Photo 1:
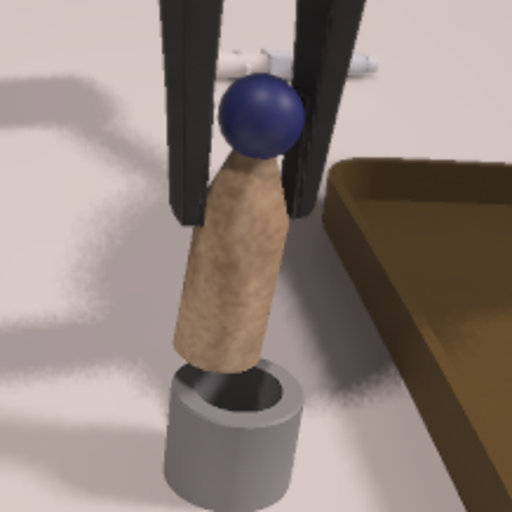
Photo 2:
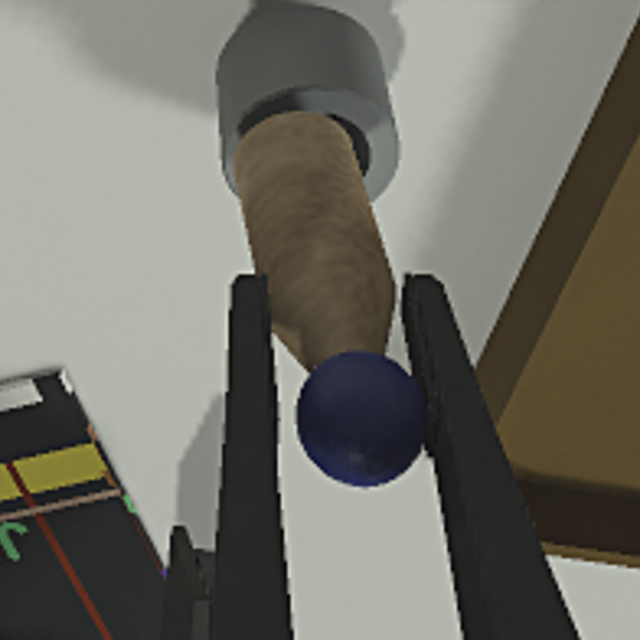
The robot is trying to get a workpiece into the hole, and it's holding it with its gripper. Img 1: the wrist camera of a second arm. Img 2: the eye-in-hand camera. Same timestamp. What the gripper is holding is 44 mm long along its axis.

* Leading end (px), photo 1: (215, 351)
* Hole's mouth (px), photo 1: (238, 387)
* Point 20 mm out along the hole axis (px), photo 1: (252, 271)
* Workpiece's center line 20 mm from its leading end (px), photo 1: (239, 233)
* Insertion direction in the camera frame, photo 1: [0.01, 0.87, 0.50]
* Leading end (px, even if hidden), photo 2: (292, 156)
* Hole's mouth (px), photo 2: (310, 159)
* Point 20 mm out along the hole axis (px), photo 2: (327, 280)
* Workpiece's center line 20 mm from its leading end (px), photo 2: (325, 281)
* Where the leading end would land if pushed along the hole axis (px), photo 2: (289, 132)
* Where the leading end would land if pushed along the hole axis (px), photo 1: (213, 375)
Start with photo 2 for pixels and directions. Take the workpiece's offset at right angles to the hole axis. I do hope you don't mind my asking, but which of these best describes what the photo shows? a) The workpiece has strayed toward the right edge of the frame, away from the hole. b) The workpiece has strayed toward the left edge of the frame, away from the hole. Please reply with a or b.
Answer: b
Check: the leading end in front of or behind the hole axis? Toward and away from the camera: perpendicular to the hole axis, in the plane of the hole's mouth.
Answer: In front
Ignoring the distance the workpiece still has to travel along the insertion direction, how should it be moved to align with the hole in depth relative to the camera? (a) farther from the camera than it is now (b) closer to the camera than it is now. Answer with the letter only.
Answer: a
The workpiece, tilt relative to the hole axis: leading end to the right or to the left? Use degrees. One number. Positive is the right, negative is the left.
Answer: -5
